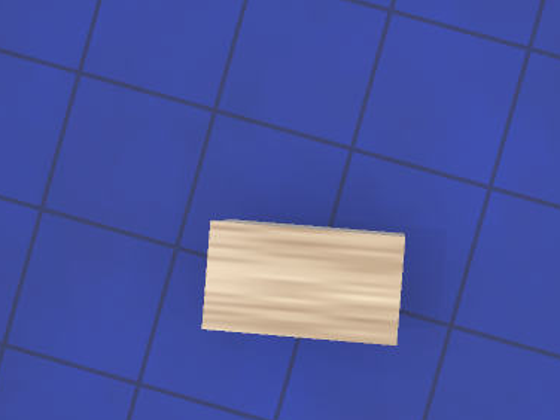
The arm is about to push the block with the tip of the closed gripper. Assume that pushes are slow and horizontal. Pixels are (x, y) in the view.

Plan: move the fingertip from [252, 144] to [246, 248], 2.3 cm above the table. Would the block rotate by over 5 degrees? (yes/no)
yes
